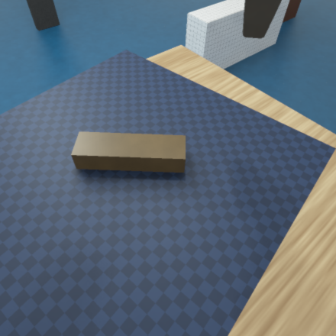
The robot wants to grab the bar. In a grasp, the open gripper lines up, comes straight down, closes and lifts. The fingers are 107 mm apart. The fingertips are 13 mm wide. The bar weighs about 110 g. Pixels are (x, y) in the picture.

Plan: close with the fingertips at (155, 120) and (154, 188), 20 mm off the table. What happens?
It's held firmly, and lifts cleanly.
